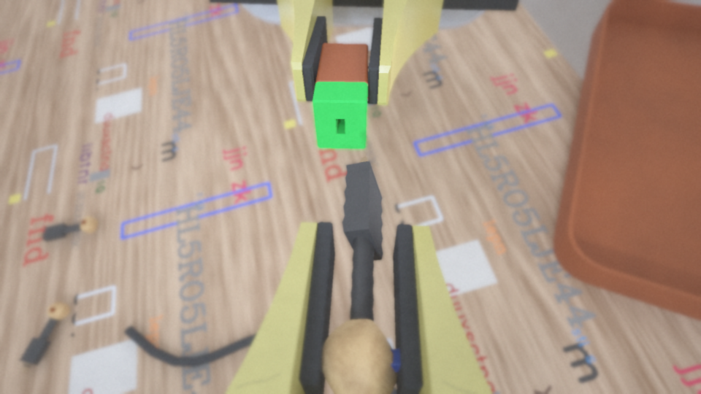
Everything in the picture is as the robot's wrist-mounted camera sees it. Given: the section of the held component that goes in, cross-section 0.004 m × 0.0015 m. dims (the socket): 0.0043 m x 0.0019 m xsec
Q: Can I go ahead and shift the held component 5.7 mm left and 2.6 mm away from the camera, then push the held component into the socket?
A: No. Roll the held component 15° clockwise, as seen from its back end. Then make that move, and guide it straight in.
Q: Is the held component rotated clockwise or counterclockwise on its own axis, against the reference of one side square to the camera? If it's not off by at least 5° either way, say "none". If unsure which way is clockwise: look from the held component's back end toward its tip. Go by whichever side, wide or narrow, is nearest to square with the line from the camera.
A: counterclockwise
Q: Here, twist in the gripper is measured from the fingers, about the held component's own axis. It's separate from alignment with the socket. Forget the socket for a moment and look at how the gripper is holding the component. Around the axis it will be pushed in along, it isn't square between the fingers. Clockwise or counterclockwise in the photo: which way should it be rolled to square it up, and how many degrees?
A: clockwise, 15 degrees
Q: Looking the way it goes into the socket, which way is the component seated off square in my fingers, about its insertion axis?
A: Counterclockwise
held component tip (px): (365, 159)
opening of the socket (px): (340, 127)
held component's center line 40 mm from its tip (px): (360, 375)
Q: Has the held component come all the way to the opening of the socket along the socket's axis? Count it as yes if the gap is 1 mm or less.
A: no
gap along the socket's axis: 12.2 mm
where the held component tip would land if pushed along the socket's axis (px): (366, 119)
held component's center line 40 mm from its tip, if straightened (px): (360, 374)
